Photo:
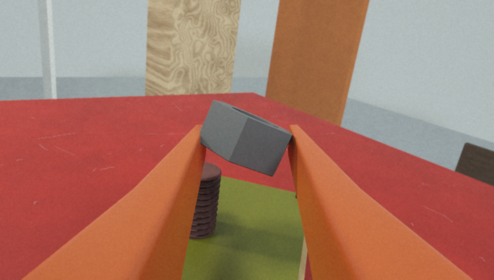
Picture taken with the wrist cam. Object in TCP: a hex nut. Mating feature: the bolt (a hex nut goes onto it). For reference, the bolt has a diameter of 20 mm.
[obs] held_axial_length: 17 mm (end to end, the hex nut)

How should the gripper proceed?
Tilt the hex nut's back end 17° left and 11° closer to the camera, pivoting on its leading end. Shift the hex nut 15.3 mm left and 19.3 mm farther from the camera. Then slide it straight on.
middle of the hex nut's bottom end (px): (238, 156)
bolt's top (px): (201, 169)
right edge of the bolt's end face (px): (220, 171)
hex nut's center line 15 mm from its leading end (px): (253, 122)
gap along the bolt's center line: 16.3 mm
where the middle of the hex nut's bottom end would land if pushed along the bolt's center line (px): (233, 192)
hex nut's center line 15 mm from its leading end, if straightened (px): (242, 120)
